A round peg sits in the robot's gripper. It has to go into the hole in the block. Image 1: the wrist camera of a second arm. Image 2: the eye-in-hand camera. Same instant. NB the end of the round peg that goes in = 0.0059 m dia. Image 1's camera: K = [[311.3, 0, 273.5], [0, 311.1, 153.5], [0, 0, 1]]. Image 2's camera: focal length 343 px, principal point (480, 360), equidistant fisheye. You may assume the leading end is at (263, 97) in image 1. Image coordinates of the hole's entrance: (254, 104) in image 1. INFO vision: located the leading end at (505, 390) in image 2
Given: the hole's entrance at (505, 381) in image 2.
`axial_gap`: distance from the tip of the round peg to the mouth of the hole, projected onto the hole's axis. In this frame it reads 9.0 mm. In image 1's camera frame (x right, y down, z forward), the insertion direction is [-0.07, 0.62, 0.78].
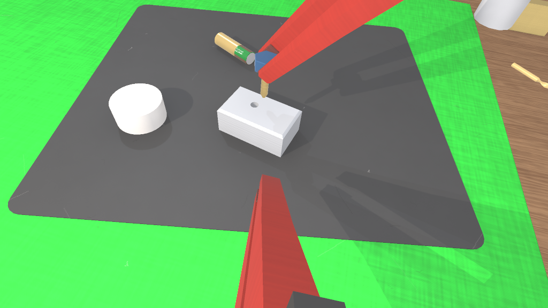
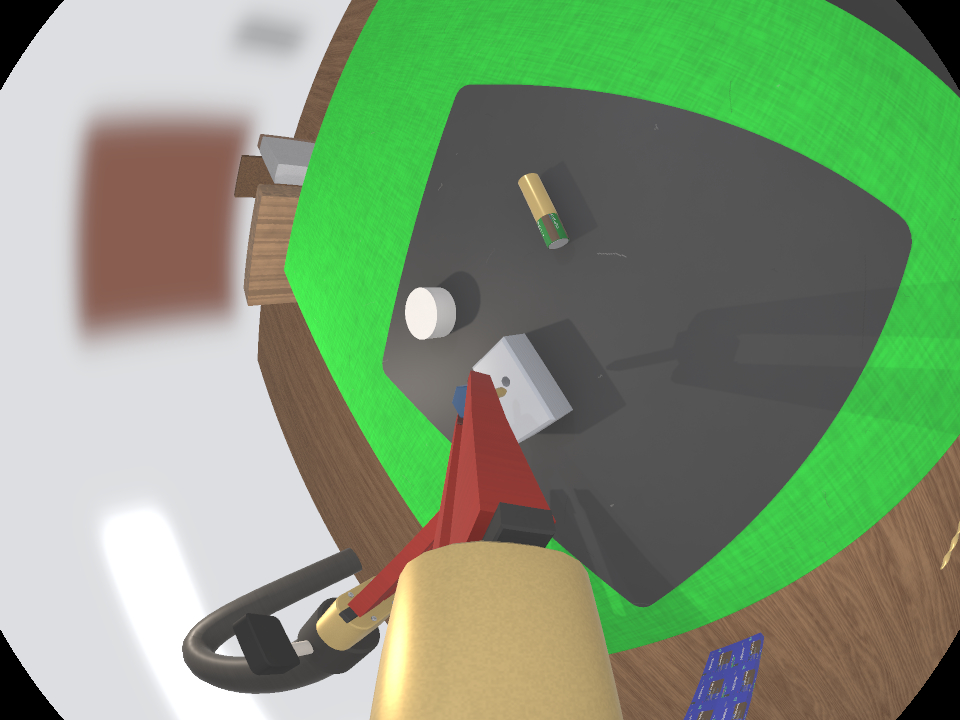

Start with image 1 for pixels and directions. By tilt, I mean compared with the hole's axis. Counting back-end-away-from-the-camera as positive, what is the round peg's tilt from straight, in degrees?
3.3 degrees

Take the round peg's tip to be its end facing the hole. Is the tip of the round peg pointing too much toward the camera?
Yes
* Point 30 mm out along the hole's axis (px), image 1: (255, 74)
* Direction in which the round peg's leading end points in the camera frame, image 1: [-0.09, 0.66, 0.74]
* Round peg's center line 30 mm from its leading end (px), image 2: (471, 400)
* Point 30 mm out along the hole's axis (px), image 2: (472, 391)
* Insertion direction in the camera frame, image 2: [0.67, -0.14, 0.73]
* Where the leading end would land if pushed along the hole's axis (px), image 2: (514, 387)
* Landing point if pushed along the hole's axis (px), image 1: (263, 105)

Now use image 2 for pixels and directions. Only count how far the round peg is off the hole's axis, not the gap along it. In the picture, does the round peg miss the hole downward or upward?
It misses downward in the picture.

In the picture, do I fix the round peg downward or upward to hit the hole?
Fix it upward in the picture.

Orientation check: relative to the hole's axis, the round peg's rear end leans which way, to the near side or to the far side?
Near side
